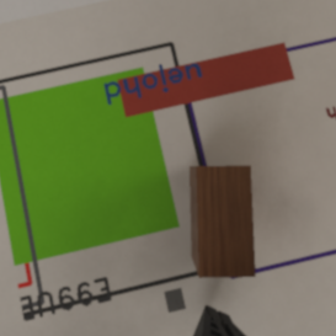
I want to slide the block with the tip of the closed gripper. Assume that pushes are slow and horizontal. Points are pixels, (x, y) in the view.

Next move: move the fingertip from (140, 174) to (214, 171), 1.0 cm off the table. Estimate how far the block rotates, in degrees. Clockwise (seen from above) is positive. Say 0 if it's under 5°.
43

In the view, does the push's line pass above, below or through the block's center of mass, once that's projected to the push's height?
Above it

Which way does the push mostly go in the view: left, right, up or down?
right
